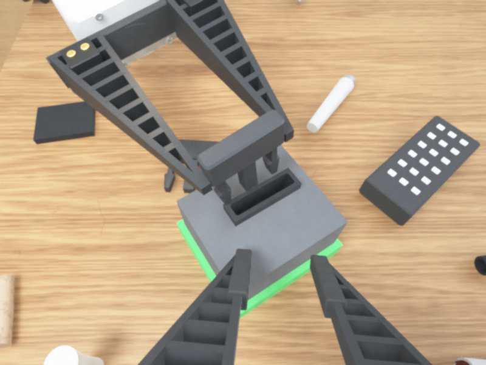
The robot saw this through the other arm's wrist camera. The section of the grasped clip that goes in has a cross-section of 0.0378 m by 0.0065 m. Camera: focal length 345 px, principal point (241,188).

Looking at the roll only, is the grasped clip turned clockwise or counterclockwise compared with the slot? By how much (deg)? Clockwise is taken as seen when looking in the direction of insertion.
Counterclockwise, 2°
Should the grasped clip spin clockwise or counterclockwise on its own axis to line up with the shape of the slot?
Clockwise
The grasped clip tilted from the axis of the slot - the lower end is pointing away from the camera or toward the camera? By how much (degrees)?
Away, 3°
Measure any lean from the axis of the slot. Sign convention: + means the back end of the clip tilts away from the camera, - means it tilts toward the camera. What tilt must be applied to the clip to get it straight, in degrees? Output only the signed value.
+3
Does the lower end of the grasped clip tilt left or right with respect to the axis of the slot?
Right
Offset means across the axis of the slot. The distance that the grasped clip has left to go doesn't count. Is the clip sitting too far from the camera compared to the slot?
Yes
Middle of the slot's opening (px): (263,193)
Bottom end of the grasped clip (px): (248,183)
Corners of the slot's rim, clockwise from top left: (229,205), (287,172), (295,182), (236,216)
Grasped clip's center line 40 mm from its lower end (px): (241,140)
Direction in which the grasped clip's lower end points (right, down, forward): [0.09, 0.45, 0.89]
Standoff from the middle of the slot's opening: 6.3 mm
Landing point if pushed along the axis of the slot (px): (248,189)
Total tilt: 6°
